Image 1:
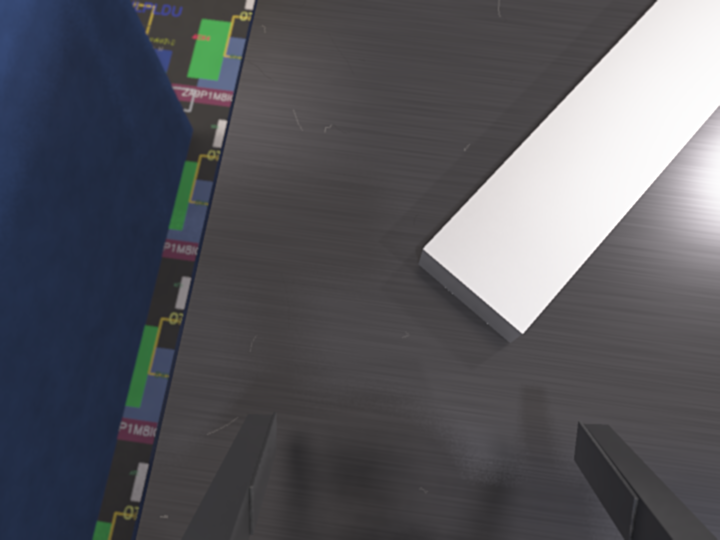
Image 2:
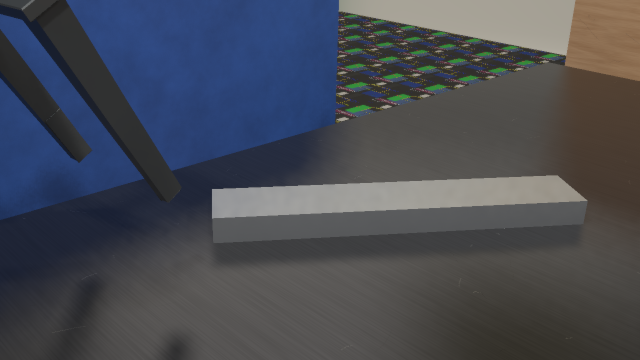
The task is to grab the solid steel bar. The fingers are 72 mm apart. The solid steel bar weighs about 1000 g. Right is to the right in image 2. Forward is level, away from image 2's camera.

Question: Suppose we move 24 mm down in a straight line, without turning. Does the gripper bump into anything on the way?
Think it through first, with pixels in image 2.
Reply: Path of the gripper's tip: (124, 173) to (128, 215)
Height above the table: 42 mm to 18 mm
Nothing is in the way.
Answer: No.
